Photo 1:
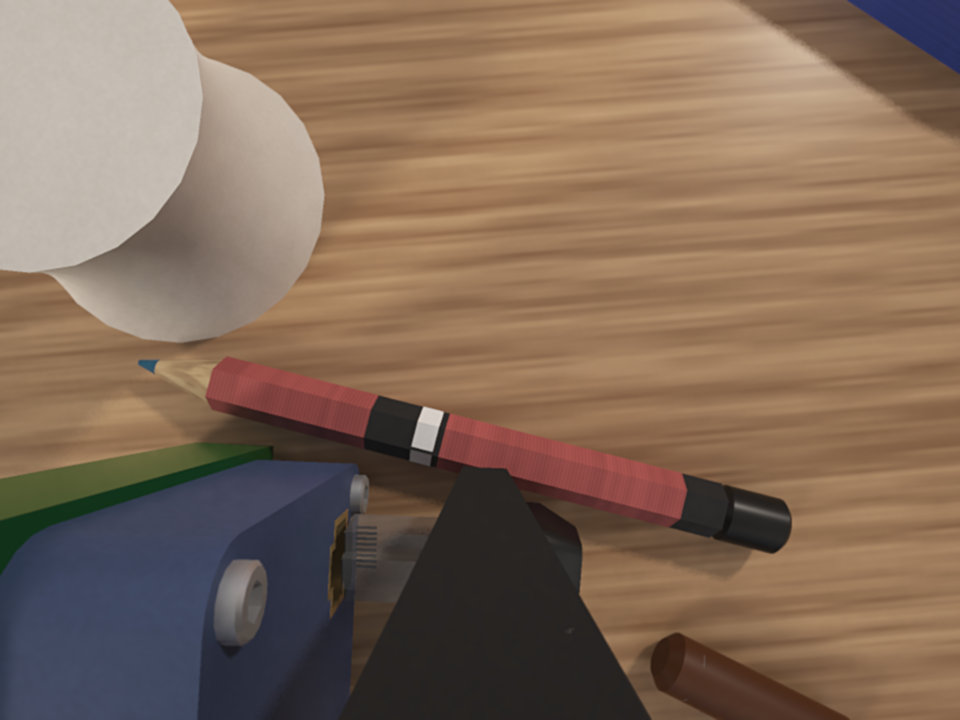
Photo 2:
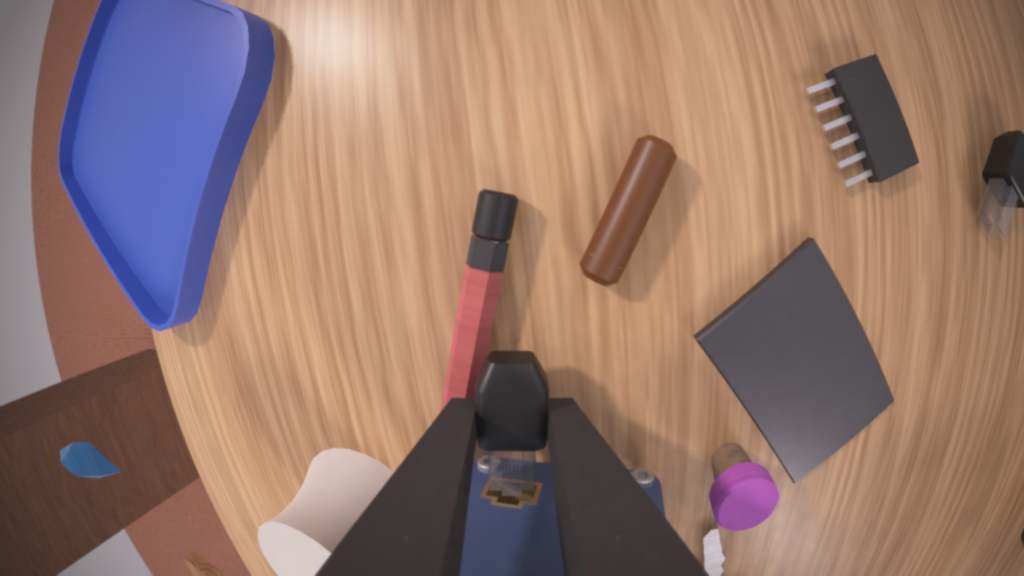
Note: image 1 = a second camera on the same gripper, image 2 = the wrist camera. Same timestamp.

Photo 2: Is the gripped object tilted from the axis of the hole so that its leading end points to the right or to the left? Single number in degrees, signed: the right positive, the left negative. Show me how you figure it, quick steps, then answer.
Leading end at (511, 483)
30 mm back along its center line: (511, 383)
If it were straight, that would be at (511, 383)
The difference has a component of 0.0 px to the left
At about 4.23 px/mm, that's 0.0 / 4.23 = 0.0 mm
Its back end leans asin(0.0 / 30) = 0° that way
Final answer: 0
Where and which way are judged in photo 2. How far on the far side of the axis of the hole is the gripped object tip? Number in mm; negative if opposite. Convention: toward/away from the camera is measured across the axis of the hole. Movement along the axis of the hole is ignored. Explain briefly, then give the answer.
Photo 2: leading end at (511, 483), hole at (511, 490)
Photo 1: leading end at (348, 556), hole at (339, 560)
Let g be the gap along the axis, d the offset away from photo 2's camera, and s the offset to the right in photo 2
s ≈ 0.0 mm
In photo 2 it looks 1.8 mm out along the axis: 0.78 g + 0.62 d = 1.8
In photo 1 it looks 1.3 mm out along the axis: 0.98 g + 0.17 d + 0.09 s = 1.3
Solving: g = 1.1 mm, d = 1.6 mm
Final answer: 1.6
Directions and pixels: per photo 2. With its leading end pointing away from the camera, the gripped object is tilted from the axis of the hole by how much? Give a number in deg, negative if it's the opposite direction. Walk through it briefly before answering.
Leading end at (511, 483)
30 mm back along its center line: (511, 383)
If it were straight, that would be at (511, 383)
The difference has a component of 0.0 px nearer to the camera
At about 1.7 px/mm, that's 0.0 / 1.7 = 0.0 mm
Its back end leans asin(0.0 / 30) = 0° that way
Final answer: 0
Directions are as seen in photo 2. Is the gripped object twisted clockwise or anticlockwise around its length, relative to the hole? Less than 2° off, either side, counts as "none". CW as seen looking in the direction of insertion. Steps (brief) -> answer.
Across its leading end, its midline runs from (490, 483) to (533, 483)
Matched to the hole, that would run from (490, 480) to (533, 486)
So it's rolled about 13° anticlockwise
Final answer: anticlockwise
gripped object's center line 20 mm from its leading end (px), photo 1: (472, 561)
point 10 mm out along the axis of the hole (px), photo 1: (402, 563)
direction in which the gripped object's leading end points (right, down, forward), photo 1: [-1.00, -0.04, -0.01]
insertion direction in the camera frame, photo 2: [0.00, 0.98, 0.19]
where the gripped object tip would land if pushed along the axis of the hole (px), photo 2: (511, 486)
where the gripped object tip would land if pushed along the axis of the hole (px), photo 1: (341, 556)
